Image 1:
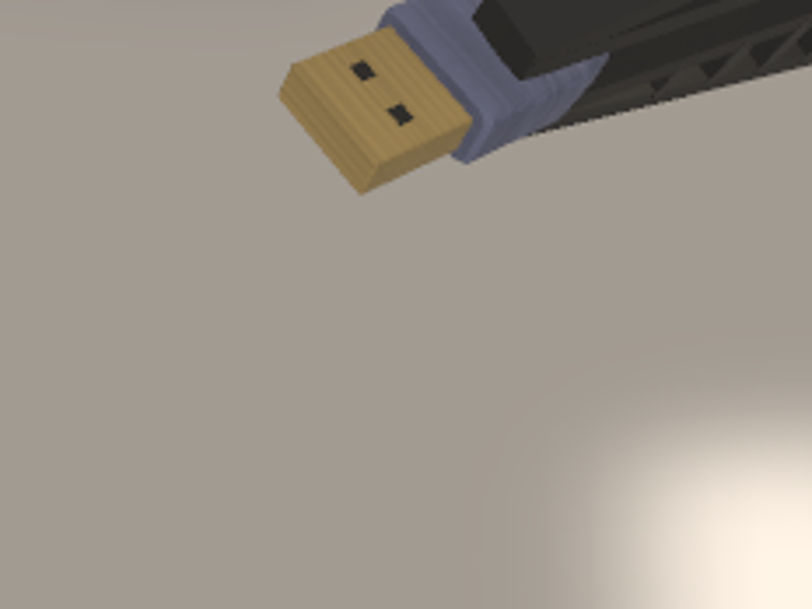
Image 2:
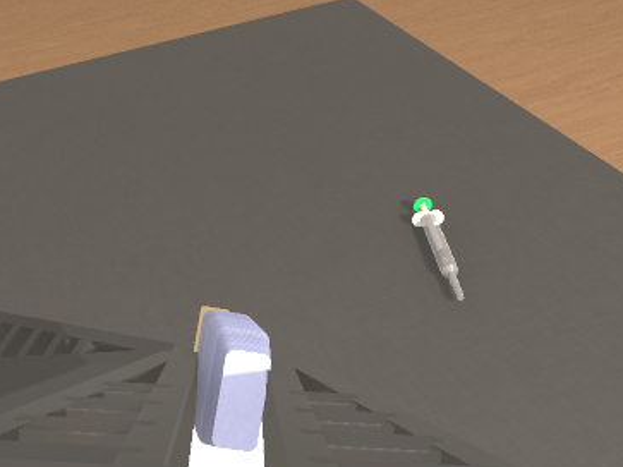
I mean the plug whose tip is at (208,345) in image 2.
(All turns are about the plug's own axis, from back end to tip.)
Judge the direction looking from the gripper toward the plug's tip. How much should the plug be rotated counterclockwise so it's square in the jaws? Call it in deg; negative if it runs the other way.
8
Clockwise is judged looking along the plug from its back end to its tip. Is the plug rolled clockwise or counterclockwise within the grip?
clockwise
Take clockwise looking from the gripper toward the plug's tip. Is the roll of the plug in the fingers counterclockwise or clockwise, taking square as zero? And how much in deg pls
8 degrees clockwise
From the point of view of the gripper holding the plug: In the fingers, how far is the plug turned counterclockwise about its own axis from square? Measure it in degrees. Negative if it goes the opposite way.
-8
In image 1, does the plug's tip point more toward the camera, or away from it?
toward
